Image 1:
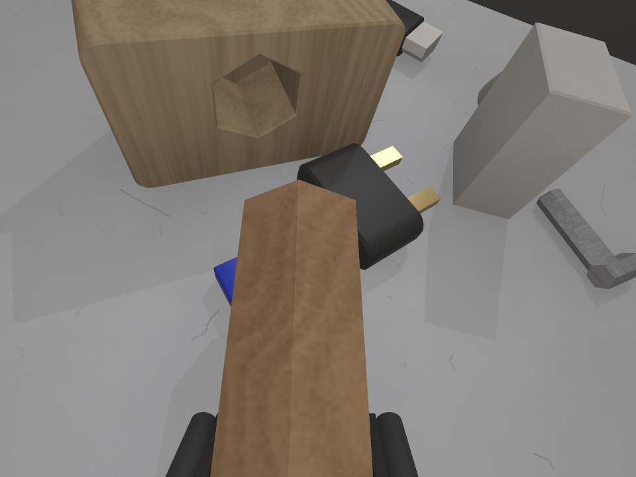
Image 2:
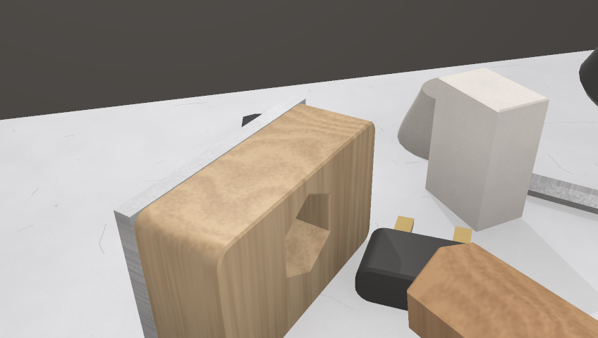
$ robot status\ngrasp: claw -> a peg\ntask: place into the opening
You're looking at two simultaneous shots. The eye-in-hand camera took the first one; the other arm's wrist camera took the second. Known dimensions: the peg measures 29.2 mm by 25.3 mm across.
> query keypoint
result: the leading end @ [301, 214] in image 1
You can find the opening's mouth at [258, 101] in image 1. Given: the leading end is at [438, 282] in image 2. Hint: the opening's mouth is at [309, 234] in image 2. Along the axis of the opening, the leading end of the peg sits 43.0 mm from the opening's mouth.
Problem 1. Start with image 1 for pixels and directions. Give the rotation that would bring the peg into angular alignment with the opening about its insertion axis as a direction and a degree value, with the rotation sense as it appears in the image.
clockwise 9 deg
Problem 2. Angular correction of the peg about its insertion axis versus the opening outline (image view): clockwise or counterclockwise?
clockwise
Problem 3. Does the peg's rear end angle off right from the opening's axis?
no
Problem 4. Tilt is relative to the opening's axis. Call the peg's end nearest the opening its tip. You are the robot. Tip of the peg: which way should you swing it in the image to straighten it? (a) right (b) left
b
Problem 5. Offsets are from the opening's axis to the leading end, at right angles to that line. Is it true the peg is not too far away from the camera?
Yes
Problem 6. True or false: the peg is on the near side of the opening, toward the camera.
True
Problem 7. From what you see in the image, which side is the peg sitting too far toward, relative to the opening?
The left
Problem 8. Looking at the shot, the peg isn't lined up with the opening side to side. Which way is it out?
Left
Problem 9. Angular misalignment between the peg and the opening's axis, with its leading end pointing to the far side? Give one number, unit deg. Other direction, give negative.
7
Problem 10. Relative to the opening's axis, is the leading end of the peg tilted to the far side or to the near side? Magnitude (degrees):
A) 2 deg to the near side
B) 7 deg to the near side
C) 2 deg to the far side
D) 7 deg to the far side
D
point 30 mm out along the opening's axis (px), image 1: [291, 177]
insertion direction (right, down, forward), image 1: [-0.36, -0.84, 0.40]
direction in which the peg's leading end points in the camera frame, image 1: [0.00, -0.87, 0.49]
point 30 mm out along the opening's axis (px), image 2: [397, 267]
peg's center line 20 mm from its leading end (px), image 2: [500, 327]
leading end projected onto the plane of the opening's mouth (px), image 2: [305, 232]
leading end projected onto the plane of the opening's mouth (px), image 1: [251, 95]
